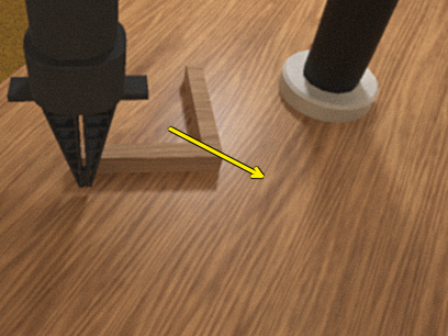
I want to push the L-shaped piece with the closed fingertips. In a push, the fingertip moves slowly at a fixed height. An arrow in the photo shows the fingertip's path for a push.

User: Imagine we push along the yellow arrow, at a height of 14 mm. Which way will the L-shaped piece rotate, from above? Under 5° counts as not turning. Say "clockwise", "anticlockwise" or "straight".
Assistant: straight
